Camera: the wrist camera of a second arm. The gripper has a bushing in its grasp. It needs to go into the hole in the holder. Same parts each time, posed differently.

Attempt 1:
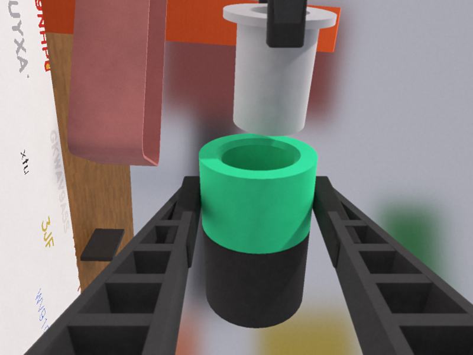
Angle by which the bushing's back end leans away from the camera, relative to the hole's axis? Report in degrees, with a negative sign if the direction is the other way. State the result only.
-6
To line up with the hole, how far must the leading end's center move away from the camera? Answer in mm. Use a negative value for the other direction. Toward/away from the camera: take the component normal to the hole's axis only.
-7.3
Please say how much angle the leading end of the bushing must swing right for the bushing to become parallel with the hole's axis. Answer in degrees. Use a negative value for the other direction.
+3
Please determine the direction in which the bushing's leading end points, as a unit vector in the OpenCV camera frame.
[-0.04, 0.85, 0.53]

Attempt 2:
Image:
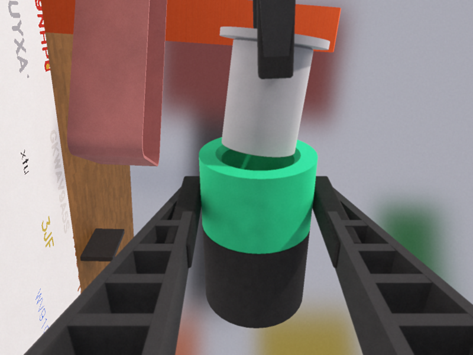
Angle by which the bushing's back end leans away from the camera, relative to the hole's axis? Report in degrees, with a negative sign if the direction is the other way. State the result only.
+8
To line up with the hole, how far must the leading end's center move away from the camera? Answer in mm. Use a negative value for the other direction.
0.0
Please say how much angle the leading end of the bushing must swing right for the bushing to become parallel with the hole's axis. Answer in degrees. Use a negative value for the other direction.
+7
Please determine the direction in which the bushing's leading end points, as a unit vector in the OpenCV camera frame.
[-0.13, 0.94, 0.32]

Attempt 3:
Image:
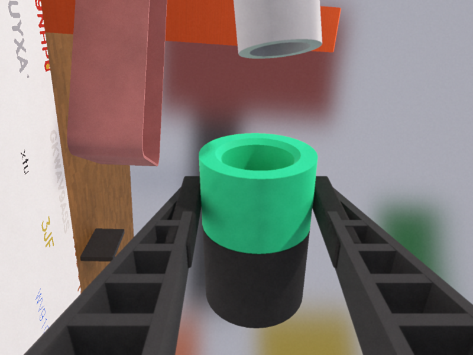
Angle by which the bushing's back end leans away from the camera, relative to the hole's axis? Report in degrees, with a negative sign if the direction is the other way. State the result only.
+18
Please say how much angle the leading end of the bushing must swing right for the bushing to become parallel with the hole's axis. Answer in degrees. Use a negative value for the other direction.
-7
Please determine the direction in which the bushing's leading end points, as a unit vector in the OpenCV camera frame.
[0.09, 0.99, 0.14]

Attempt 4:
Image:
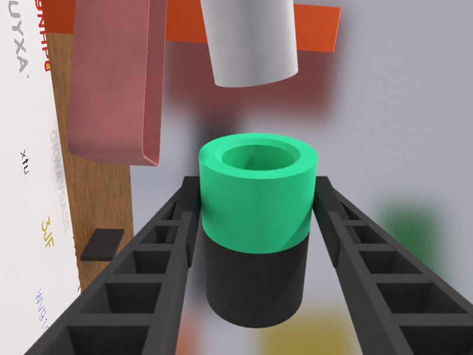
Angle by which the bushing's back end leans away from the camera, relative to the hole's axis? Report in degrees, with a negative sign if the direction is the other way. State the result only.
-1
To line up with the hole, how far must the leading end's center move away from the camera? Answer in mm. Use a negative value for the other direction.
+3.8
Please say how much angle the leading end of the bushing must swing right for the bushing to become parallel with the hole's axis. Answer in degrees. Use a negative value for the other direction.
-9
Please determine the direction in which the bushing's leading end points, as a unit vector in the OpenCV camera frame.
[0.15, 0.88, 0.45]

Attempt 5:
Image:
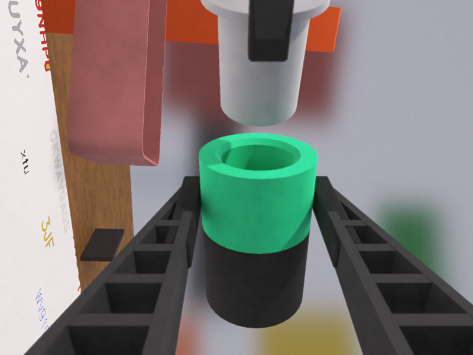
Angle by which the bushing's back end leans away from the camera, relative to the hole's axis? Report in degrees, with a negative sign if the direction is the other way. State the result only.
-20
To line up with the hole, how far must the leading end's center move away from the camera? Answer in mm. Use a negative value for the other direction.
-2.6
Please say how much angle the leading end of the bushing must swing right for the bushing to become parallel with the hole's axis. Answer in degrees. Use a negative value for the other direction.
+1
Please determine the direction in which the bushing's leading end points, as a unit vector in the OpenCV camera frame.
[0.00, 0.69, 0.73]

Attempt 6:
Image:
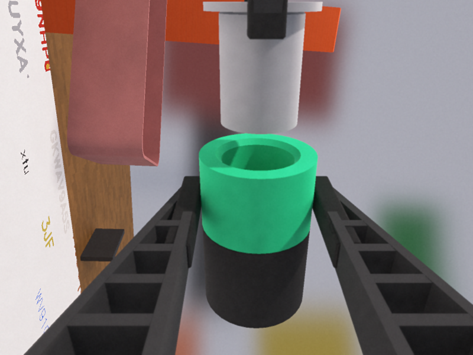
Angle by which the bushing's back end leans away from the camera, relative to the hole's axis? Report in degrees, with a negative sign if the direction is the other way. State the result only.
0
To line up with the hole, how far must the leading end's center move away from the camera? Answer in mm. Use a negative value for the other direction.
0.0
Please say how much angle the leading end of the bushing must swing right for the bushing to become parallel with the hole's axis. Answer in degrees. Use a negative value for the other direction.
0
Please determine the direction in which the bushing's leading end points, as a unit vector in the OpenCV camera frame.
[0.00, 0.90, 0.44]

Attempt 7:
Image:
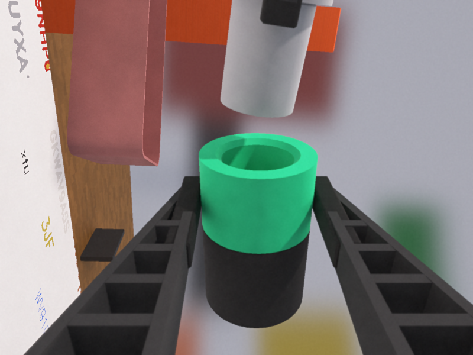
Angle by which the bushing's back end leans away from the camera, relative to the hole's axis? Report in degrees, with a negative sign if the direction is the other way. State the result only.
-2
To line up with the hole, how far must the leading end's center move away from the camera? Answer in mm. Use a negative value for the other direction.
-5.9
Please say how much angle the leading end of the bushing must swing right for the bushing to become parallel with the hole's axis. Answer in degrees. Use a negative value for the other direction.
+8
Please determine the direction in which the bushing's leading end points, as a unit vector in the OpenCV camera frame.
[-0.14, 0.86, 0.48]

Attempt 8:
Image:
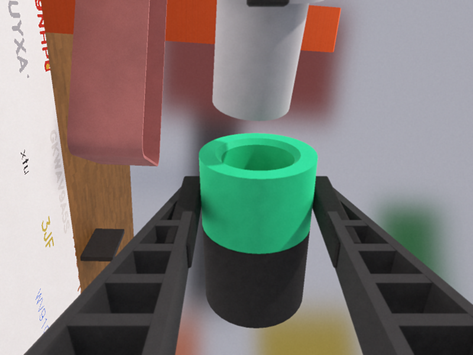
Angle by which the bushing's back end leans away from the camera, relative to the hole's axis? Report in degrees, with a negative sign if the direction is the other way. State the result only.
-11
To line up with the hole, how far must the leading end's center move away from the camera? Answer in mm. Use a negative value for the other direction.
-0.8
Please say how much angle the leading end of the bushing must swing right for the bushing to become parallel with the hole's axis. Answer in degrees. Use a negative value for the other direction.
+5
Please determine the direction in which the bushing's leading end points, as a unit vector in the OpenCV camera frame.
[-0.08, 0.79, 0.60]
